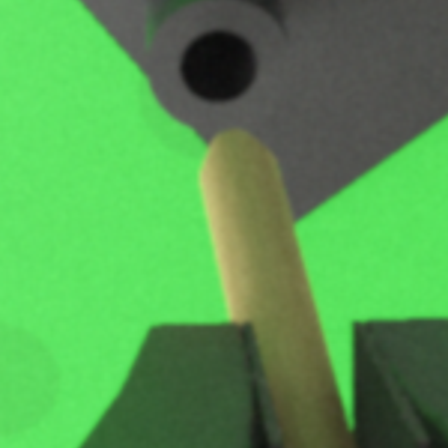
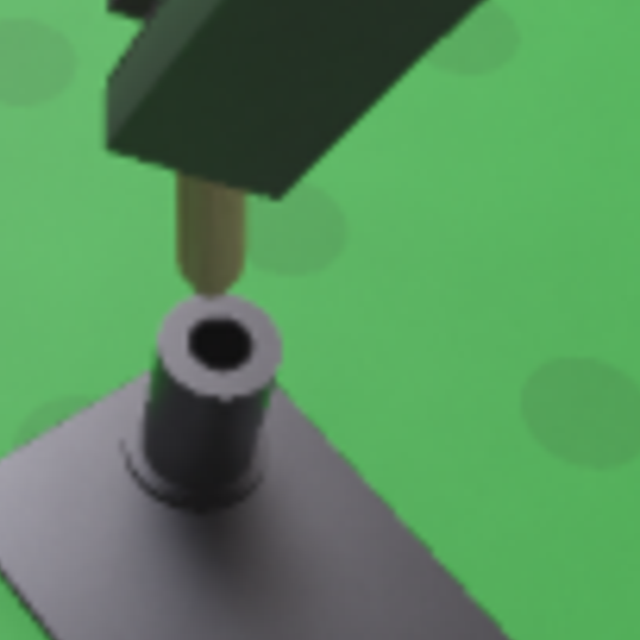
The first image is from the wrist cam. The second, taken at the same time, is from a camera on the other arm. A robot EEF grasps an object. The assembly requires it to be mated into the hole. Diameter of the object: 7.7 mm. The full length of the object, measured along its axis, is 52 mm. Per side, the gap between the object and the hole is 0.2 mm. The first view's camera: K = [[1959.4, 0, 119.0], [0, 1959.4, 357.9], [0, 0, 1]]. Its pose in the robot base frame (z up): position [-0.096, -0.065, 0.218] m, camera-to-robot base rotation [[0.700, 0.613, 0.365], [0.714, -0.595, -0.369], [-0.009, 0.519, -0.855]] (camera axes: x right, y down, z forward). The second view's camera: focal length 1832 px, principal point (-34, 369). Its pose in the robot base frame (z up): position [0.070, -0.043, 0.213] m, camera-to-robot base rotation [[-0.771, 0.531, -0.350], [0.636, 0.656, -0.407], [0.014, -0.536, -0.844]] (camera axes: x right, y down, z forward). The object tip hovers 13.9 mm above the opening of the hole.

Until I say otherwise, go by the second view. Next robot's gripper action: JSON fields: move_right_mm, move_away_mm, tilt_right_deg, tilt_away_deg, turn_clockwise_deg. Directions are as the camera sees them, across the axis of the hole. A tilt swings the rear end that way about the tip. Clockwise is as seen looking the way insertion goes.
{"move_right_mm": 2.6, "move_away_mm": 1.4, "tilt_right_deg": 6, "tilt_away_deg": 7, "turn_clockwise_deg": 0}
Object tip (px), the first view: (232, 149)
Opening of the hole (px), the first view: (218, 66)
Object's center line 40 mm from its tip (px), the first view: (297, 407)
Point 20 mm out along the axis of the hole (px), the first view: (226, 149)
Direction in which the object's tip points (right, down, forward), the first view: [-0.09, -0.62, 0.78]
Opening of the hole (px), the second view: (220, 343)
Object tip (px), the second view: (211, 281)
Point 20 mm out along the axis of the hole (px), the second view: (243, 245)
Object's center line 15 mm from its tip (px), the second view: (211, 212)
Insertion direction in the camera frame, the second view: [-0.01, 0.54, 0.84]
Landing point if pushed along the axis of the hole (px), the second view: (196, 348)
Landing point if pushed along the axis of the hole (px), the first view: (227, 92)
